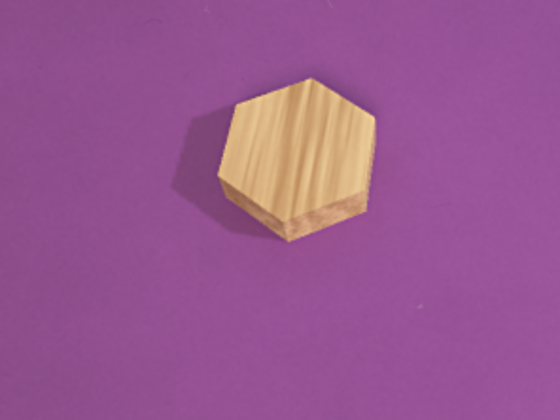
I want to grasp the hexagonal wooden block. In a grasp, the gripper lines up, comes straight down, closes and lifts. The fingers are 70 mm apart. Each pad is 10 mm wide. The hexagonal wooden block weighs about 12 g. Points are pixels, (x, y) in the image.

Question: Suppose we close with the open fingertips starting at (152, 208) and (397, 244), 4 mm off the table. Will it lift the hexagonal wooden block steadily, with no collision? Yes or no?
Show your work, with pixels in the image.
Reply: Way in: clear.
The fingers overlap it by 9 mm from their tips.
They meet a corner or a slope.
That's too steep for friction to hold.
Answer: No
